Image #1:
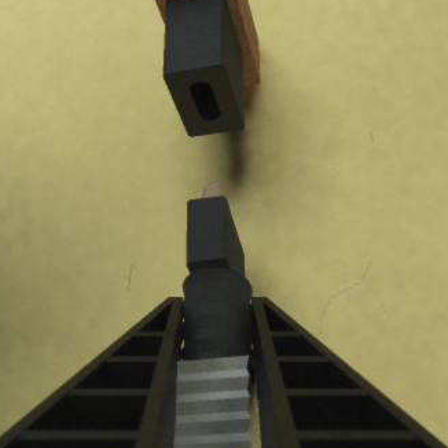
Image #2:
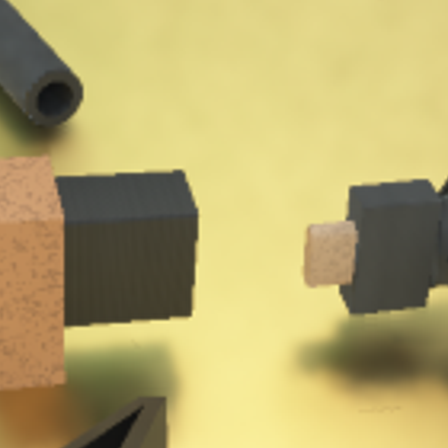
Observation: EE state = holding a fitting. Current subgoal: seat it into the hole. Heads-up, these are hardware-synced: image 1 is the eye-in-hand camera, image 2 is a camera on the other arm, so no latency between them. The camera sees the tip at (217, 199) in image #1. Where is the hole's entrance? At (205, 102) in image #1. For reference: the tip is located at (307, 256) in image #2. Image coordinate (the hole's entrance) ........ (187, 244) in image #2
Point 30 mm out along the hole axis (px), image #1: (204, 230)
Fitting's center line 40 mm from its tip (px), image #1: (218, 391)
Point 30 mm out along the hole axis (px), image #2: (373, 231)
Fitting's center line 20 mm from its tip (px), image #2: (424, 244)
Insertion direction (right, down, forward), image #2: [-0.96, 0.09, -0.27]
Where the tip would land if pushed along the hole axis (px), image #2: (184, 265)
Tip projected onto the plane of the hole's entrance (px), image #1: (217, 117)
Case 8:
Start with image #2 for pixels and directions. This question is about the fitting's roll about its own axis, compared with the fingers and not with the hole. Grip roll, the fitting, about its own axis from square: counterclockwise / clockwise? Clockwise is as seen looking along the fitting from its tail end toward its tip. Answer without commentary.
Counterclockwise
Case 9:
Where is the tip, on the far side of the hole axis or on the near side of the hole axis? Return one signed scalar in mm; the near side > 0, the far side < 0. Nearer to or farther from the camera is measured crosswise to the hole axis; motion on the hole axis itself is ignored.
-4.0
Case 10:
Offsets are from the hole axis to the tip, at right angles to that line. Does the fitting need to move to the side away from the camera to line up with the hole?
No
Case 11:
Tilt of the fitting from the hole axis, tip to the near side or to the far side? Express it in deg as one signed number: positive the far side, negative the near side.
0.5
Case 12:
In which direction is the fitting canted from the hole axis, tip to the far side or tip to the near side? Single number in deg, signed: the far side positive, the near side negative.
0.5
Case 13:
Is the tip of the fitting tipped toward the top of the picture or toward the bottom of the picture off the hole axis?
Down
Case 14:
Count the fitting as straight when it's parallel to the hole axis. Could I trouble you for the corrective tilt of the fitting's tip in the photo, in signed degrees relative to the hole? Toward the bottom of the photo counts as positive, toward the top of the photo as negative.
-2.0°
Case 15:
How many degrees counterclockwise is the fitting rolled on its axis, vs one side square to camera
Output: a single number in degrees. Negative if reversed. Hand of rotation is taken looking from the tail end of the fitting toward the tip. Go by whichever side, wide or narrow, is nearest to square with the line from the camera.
35.9
